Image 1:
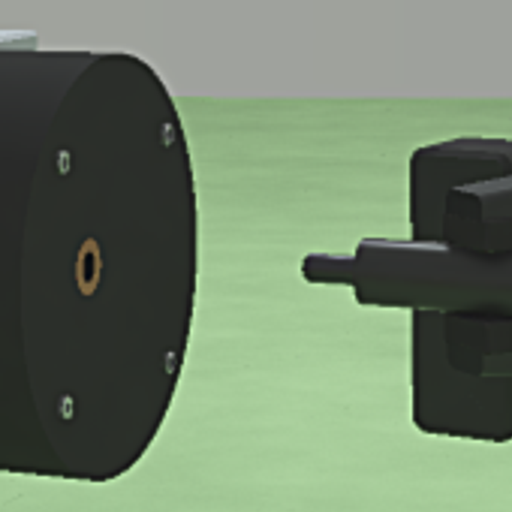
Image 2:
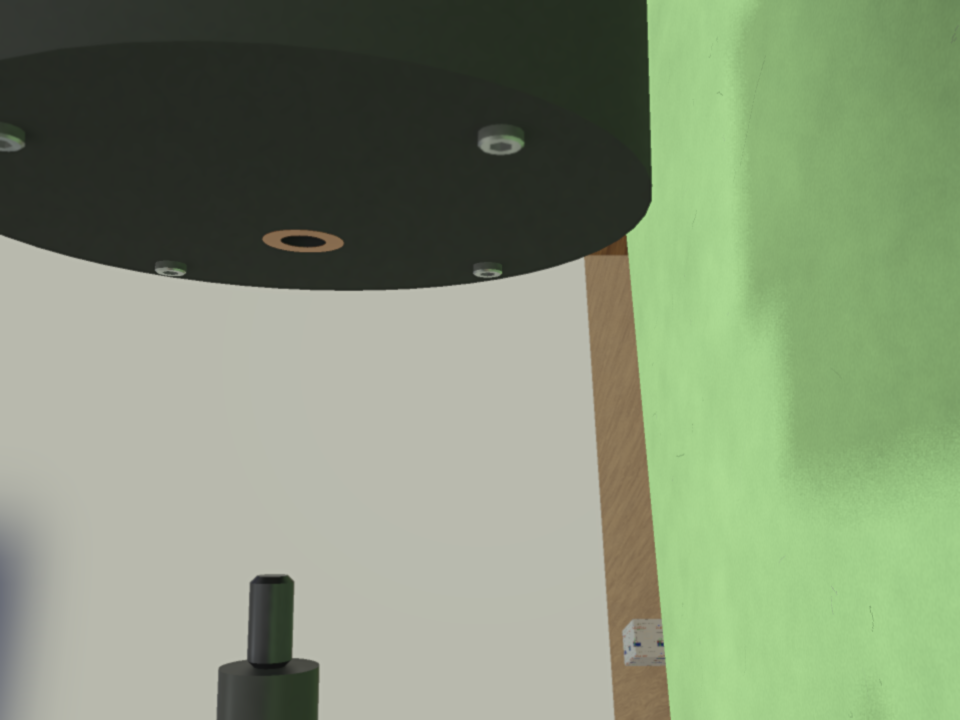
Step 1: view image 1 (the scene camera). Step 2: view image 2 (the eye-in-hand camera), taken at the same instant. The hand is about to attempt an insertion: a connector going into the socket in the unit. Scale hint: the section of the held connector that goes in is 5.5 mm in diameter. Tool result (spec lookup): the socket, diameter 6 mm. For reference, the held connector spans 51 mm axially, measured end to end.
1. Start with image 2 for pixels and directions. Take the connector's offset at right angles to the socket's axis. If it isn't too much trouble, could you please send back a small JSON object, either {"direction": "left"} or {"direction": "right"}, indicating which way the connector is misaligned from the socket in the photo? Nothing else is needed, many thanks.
{"direction": "left"}
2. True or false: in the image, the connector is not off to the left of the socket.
False
